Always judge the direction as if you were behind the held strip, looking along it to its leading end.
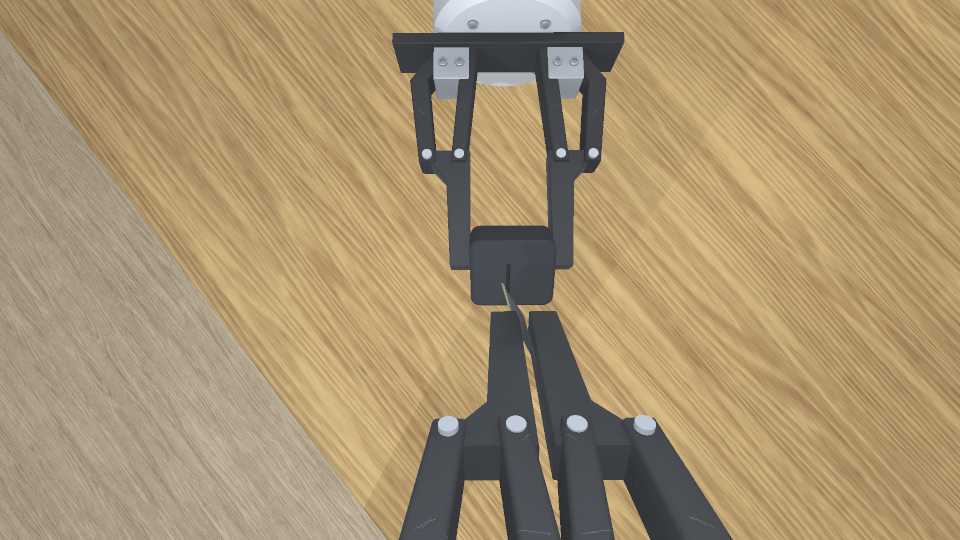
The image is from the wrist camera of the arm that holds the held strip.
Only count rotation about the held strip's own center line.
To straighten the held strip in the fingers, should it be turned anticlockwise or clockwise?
clockwise
